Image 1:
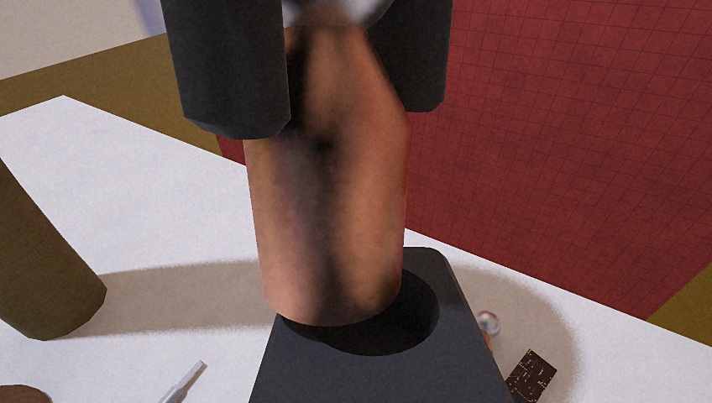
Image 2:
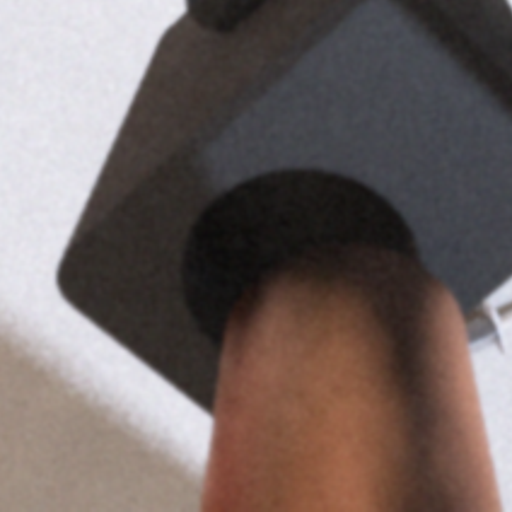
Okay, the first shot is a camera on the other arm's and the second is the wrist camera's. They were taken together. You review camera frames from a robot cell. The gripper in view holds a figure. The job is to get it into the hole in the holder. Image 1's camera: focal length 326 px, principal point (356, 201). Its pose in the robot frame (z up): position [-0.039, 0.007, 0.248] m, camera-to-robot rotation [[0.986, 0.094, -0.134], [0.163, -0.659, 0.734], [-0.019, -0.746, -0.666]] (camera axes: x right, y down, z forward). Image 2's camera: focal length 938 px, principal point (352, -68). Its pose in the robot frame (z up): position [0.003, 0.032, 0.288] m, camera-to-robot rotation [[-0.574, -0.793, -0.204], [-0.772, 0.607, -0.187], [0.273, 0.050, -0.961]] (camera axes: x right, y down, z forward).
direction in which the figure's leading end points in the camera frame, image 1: [0.00, 0.92, 0.39]
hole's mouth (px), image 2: (300, 276)
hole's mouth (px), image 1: (369, 300)

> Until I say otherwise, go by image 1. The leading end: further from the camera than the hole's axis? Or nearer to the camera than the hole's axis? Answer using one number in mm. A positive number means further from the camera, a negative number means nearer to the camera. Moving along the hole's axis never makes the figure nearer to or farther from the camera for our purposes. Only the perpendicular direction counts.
+0.3
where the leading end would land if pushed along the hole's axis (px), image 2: (345, 315)
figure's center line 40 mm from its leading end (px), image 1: (324, 29)
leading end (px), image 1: (332, 278)
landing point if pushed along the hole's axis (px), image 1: (333, 299)

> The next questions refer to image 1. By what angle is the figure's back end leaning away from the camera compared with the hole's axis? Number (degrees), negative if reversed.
0
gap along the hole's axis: 4.7 mm
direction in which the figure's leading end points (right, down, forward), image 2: [-0.03, -0.27, 0.96]
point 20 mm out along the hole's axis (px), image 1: (371, 200)
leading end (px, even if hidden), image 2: (345, 346)
